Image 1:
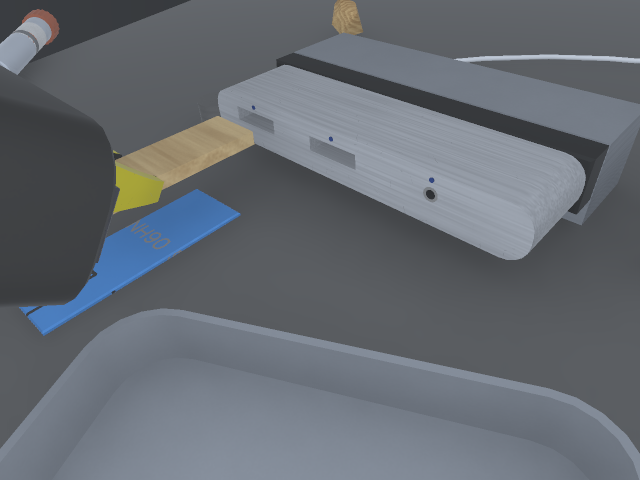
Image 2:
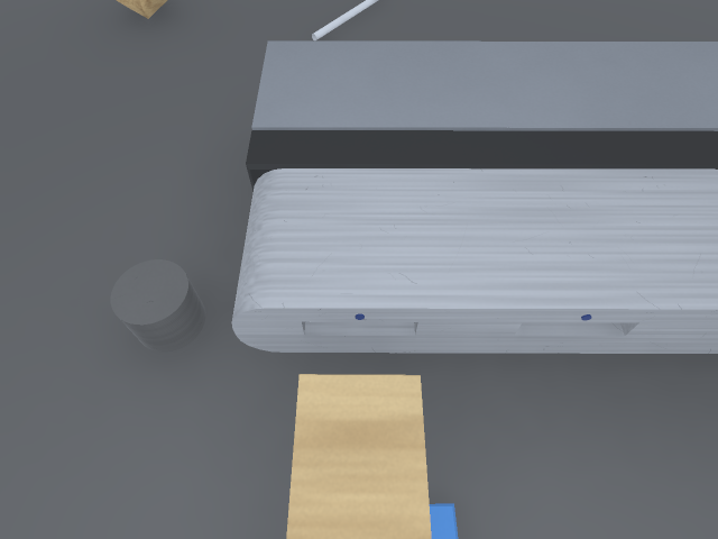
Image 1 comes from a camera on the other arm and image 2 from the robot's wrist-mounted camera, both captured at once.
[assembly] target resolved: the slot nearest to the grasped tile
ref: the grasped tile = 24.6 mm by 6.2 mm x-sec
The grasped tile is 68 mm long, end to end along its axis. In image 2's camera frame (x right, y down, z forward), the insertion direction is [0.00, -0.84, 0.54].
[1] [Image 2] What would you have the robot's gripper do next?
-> It's lined up and straight, so push it straight in.
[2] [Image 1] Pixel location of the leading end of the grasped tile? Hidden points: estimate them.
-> [236, 129]
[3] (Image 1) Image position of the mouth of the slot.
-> [255, 120]
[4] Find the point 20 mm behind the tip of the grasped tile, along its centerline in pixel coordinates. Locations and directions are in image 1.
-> [199, 146]
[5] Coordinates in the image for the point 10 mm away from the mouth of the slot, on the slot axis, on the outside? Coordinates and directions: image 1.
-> [238, 127]
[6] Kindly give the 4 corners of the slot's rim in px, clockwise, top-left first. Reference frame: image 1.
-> [237, 106], [273, 120], [274, 134], [239, 119]
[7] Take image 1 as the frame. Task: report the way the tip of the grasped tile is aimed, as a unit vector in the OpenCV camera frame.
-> [0.69, -0.48, 0.54]
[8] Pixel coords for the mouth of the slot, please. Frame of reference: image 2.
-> [359, 329]
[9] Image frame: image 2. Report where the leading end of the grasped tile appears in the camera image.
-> [359, 379]
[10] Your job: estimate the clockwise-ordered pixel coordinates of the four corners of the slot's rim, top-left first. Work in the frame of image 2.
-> [301, 321], [418, 322], [415, 335], [304, 335]
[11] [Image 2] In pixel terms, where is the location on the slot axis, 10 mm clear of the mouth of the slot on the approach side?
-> [359, 372]
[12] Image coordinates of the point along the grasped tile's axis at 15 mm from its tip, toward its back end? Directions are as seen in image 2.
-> [359, 454]
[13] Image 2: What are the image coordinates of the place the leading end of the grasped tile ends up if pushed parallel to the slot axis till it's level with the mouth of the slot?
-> [359, 329]
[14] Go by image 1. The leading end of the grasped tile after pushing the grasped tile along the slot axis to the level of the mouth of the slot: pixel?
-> [255, 120]
